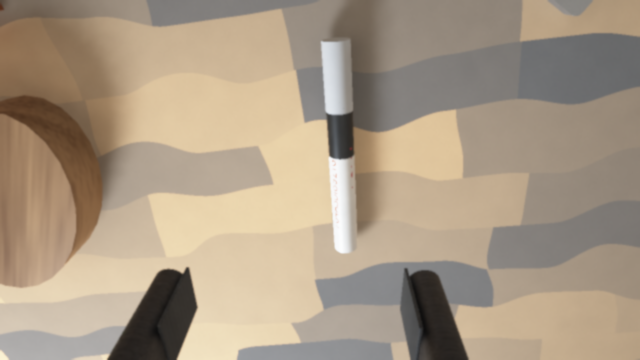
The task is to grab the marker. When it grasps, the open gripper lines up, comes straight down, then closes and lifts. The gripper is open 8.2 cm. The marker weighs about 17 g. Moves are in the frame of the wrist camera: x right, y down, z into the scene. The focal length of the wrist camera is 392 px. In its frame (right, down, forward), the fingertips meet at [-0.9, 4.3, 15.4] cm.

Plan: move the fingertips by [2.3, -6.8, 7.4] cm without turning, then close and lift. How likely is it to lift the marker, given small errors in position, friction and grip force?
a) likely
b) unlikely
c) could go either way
b
